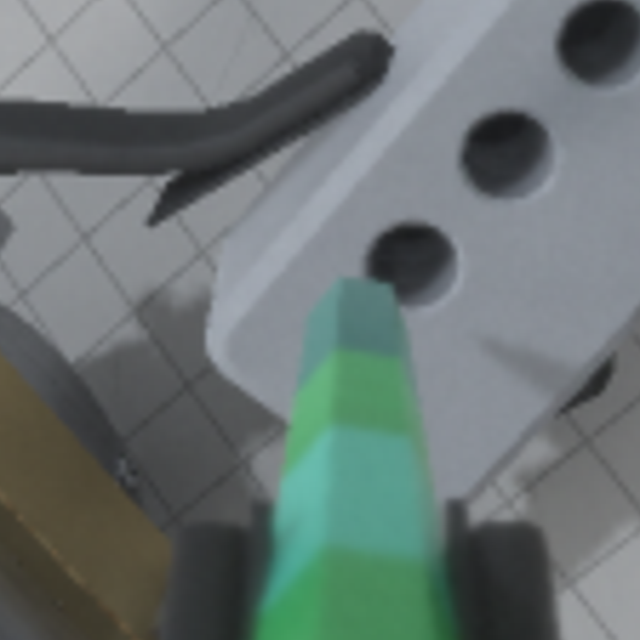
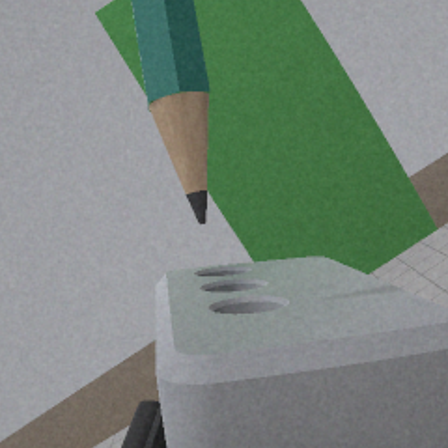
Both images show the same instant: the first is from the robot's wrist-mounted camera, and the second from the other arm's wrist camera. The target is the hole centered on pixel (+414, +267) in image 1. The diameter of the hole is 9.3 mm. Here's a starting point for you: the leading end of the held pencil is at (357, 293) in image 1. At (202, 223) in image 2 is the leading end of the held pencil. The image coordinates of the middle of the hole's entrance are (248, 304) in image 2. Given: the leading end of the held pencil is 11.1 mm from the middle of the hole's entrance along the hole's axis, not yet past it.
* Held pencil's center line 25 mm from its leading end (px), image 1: (358, 342)
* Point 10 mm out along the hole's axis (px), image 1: (418, 300)
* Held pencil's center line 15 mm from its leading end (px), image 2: (179, 106)
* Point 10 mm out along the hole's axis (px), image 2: (242, 227)
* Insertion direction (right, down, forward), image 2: [0.06, 0.99, 0.15]
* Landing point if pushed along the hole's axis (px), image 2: (210, 313)
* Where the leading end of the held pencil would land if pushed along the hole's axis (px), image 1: (356, 257)

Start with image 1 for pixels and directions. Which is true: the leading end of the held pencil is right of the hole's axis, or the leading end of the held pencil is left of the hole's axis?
Left

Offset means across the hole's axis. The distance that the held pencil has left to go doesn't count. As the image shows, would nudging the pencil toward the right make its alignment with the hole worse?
No

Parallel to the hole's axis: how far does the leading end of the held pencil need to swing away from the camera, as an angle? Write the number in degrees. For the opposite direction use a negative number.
-10.2

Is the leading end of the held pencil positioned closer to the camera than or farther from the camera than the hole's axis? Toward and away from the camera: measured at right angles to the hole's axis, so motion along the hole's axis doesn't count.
Closer
